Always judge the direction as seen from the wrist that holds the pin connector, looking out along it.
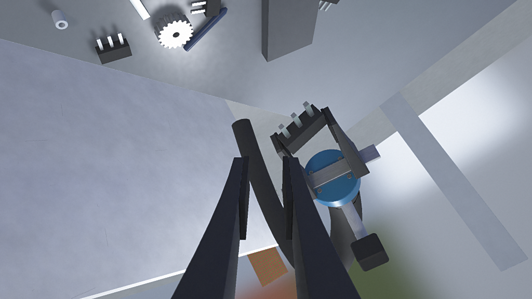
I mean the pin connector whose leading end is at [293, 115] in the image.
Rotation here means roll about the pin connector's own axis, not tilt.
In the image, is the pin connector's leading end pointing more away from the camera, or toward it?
toward

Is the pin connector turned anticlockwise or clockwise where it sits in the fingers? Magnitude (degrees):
clockwise, 17.4 degrees

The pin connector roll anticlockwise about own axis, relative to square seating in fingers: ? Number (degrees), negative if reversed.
-17.4
